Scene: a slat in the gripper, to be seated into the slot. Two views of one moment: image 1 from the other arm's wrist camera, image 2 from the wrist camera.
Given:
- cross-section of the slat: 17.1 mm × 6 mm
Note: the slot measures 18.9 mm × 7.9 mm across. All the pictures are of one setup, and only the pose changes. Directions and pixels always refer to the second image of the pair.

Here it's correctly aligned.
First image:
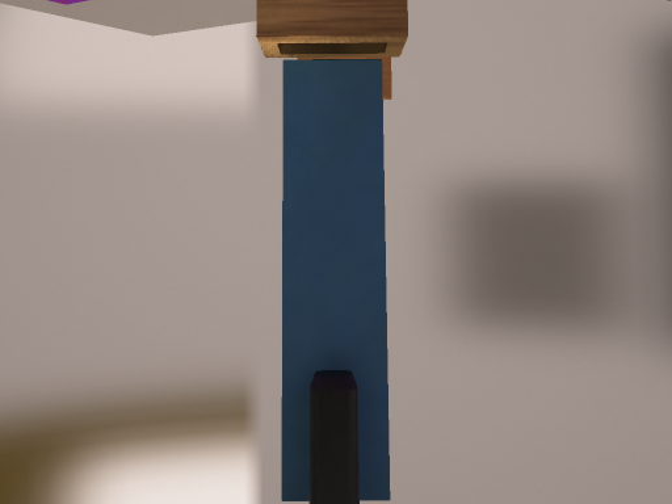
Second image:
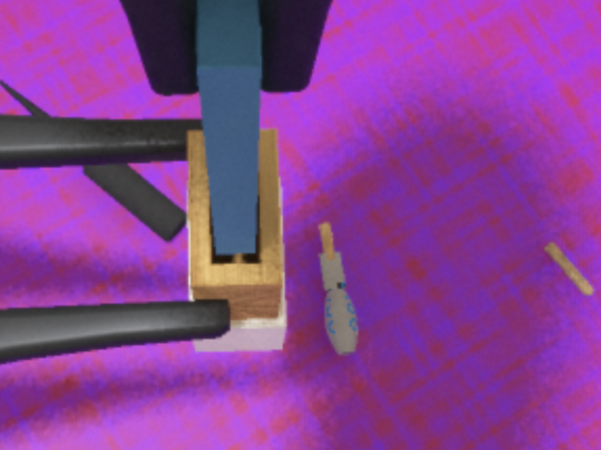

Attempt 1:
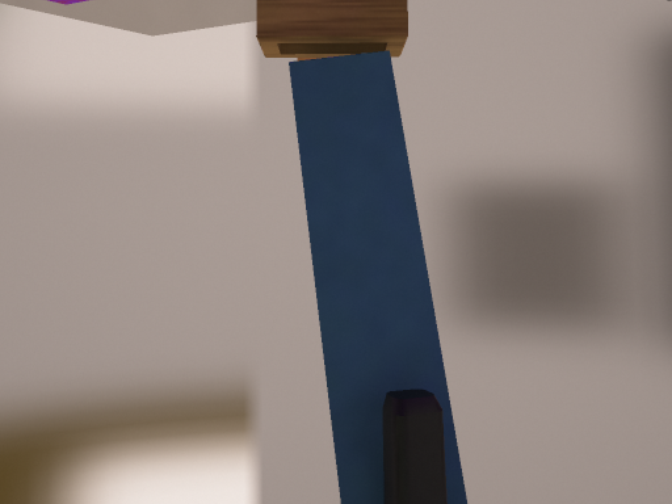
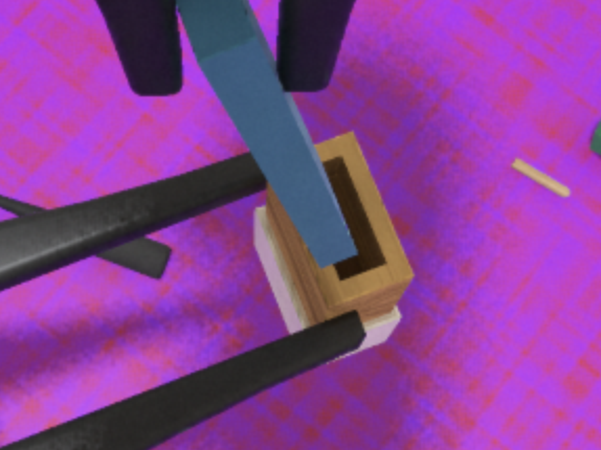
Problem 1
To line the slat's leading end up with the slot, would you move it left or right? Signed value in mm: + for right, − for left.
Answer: 3.3

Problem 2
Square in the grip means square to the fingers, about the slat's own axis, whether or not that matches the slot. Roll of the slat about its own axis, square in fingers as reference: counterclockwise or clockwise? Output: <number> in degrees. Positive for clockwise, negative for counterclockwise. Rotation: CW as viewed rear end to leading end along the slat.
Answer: -17

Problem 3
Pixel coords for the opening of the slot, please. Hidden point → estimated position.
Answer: [340, 217]

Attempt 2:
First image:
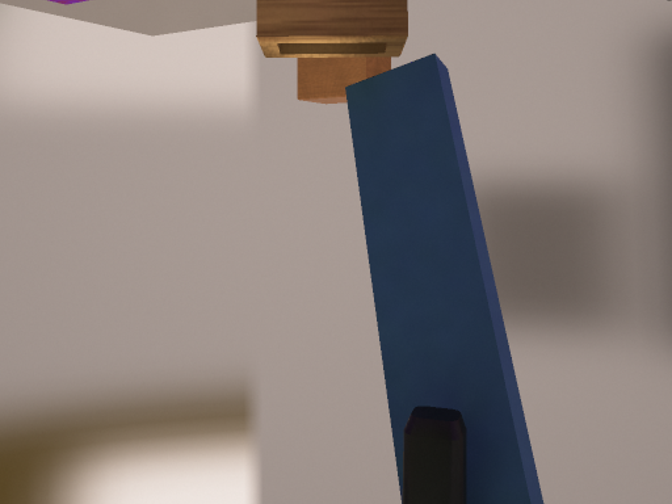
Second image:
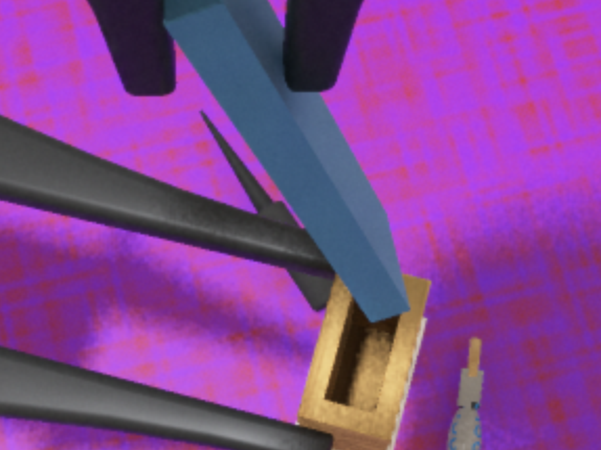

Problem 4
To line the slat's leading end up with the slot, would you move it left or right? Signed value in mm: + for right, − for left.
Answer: -2.2

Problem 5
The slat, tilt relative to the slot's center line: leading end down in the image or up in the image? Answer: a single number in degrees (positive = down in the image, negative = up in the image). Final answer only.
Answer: 11

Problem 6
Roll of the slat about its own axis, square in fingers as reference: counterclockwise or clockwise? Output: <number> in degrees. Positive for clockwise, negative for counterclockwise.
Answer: -7

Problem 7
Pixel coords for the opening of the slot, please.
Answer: [365, 346]

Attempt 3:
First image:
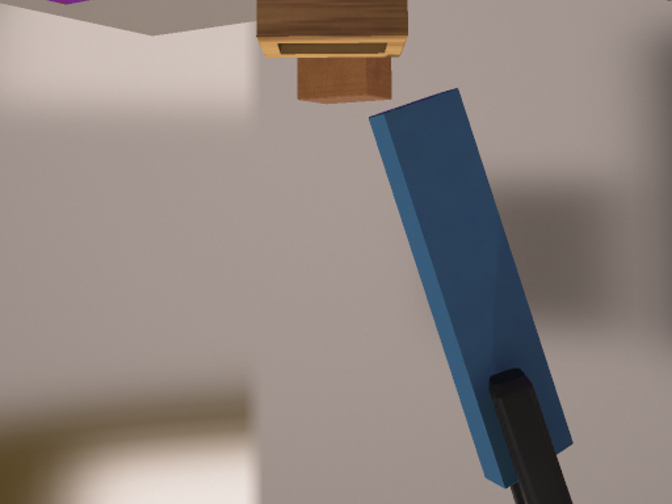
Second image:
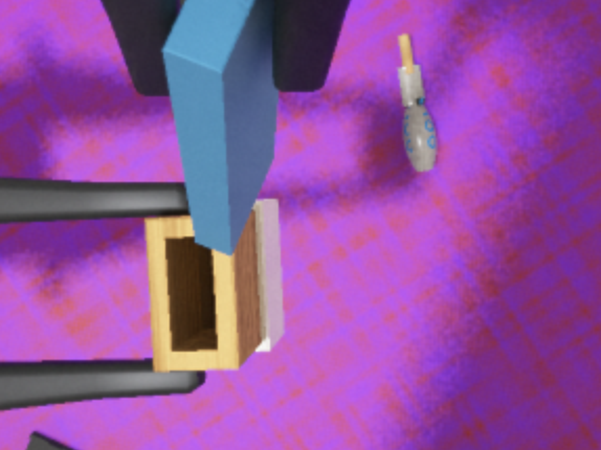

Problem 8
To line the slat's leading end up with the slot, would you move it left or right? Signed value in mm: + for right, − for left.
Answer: -8.5

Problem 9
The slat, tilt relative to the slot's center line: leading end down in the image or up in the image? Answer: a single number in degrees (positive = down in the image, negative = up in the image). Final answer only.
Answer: 18

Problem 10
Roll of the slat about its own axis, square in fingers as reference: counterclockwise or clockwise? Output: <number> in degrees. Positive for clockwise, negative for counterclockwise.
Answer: 24

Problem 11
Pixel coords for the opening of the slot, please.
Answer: [191, 294]
